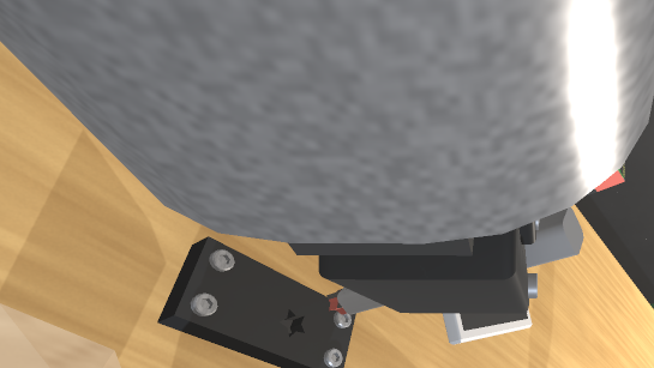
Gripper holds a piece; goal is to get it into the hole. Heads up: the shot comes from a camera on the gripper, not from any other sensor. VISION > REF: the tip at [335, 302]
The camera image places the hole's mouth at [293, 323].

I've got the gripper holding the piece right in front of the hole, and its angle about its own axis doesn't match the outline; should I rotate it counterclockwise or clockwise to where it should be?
Rotate it 26° counterclockwise.

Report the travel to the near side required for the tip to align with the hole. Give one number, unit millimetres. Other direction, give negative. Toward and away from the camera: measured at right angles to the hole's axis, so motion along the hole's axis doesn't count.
-3.8

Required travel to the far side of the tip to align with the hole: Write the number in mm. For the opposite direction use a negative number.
3.8
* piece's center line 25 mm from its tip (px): [402, 282]

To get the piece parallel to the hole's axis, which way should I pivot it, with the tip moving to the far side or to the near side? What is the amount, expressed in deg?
3° to the far side

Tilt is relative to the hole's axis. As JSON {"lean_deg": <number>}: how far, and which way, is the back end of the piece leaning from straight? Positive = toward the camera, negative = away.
{"lean_deg": -3}
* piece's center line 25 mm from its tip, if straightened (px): [398, 280]
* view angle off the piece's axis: 45°

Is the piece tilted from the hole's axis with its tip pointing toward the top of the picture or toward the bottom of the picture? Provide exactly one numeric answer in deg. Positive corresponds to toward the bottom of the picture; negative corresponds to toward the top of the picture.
-2
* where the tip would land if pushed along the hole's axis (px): [281, 322]
